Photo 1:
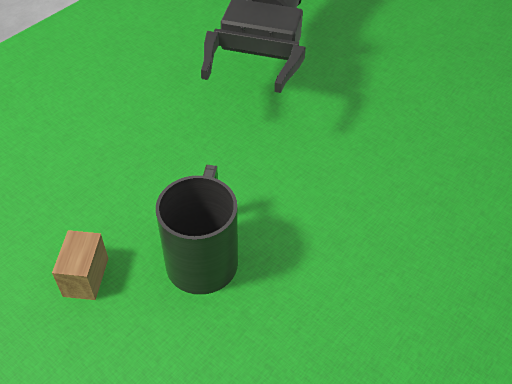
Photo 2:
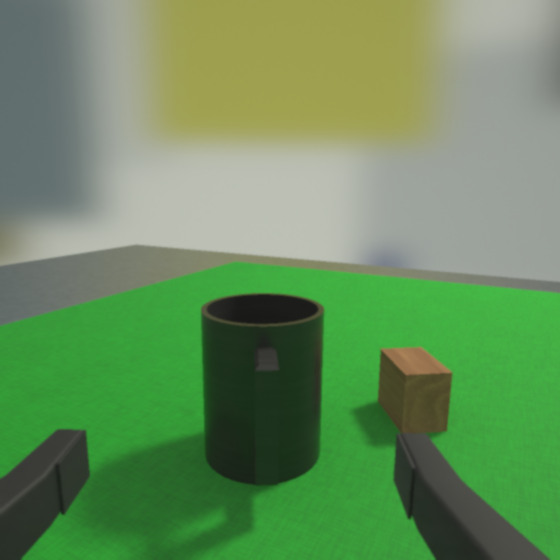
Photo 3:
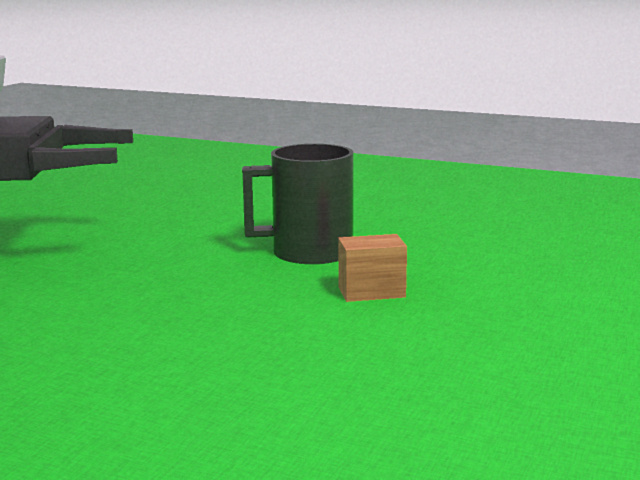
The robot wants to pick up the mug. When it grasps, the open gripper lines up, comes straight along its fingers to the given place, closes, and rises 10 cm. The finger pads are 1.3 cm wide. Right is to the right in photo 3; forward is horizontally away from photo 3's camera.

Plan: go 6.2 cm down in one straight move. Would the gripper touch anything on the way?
No
